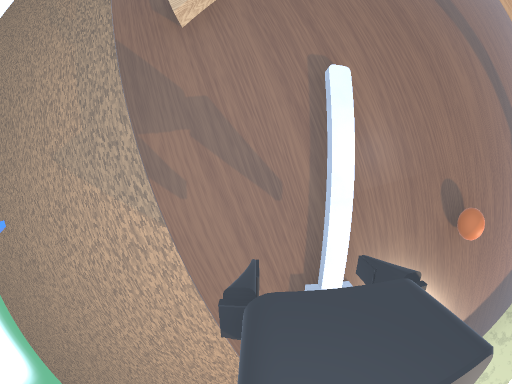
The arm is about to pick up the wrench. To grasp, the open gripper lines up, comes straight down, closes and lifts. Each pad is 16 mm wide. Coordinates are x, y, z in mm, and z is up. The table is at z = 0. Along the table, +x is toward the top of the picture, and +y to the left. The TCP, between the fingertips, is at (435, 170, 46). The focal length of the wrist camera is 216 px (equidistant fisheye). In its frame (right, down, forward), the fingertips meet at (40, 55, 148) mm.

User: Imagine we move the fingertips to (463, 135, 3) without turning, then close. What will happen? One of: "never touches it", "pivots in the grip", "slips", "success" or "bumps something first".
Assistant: success

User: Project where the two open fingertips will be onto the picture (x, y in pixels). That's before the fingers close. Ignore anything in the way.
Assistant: (297, 217) and (372, 216)
